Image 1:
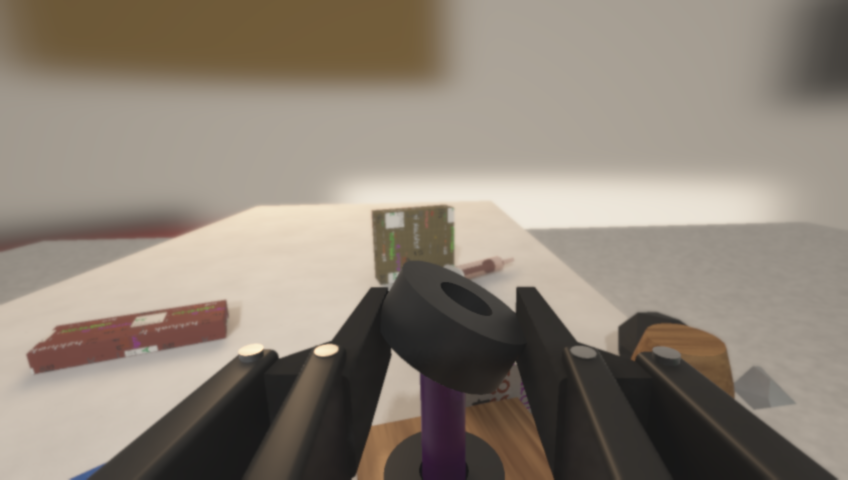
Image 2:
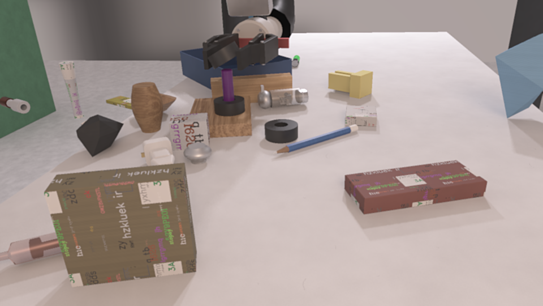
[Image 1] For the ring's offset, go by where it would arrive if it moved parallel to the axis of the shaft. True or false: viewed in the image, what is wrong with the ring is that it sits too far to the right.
False
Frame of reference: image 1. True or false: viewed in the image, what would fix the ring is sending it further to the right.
True
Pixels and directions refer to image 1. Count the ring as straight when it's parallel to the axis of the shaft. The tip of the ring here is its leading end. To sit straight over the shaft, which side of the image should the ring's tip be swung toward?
Right
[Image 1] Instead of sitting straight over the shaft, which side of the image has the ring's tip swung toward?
Left
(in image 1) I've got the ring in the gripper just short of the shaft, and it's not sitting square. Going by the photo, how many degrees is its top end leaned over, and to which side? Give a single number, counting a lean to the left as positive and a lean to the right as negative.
-29°
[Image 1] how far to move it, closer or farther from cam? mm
farther, 5.5 mm
